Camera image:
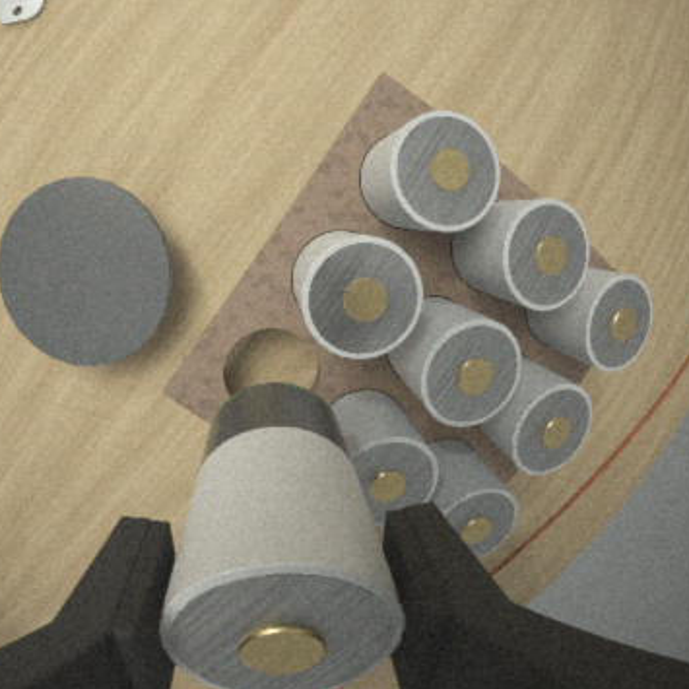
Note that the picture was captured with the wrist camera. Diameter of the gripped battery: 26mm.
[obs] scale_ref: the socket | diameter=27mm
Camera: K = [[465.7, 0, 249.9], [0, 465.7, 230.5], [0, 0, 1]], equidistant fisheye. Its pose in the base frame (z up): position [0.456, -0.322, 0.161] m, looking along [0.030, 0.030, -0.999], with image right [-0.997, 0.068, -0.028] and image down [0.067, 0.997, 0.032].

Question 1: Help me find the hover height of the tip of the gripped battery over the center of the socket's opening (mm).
40.2 mm
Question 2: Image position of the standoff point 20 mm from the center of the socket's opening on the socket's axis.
(272, 402)
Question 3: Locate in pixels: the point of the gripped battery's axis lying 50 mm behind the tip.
(282, 645)
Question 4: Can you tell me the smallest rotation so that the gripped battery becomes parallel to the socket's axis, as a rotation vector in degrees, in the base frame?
[0, 0, 0]
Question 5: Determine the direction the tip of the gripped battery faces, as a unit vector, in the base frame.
[0.00, 0.00, -1.00]
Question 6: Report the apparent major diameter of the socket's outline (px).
97 px
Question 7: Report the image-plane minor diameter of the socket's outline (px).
89 px
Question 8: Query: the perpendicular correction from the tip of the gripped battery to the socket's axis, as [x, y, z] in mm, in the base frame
[0.0, -0.1, 0.0]
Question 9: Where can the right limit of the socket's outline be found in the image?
(319, 371)
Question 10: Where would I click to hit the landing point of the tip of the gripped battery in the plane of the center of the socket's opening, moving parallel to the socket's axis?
(271, 374)
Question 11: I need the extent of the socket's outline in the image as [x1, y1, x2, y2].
[223, 328, 319, 417]
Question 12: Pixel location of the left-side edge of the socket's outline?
(223, 376)
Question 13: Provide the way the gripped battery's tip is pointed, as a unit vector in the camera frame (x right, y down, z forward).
[0.03, -0.04, 1.00]
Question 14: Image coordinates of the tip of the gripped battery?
(274, 441)
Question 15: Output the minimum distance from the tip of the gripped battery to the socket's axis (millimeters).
0.1 mm
